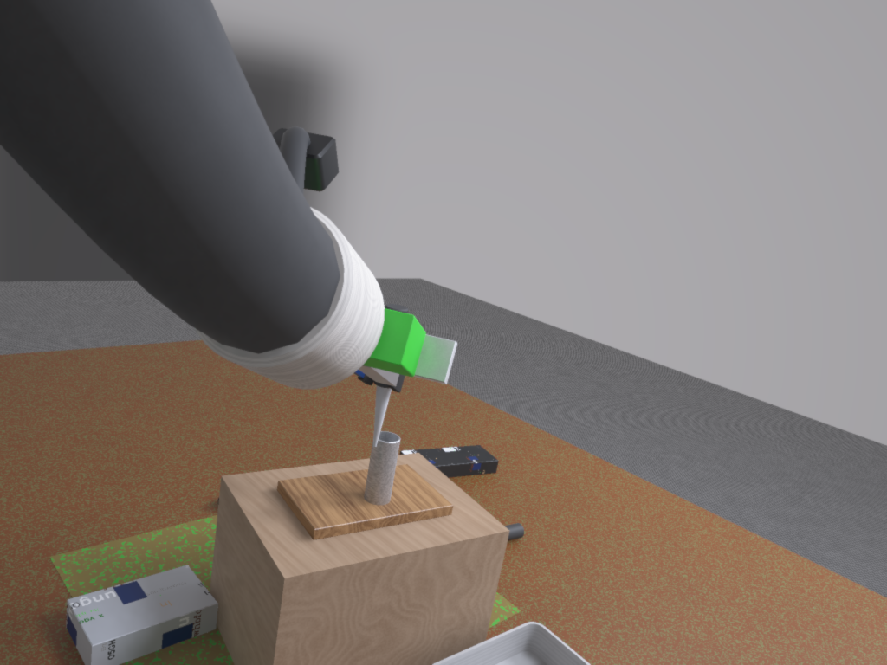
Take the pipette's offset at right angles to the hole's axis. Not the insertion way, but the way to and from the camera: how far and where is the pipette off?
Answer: 23.0 mm too close to the camera
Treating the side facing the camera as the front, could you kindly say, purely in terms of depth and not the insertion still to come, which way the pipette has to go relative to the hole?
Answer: Toward the back
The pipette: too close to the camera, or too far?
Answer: Too close
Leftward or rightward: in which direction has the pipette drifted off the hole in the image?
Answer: Leftward
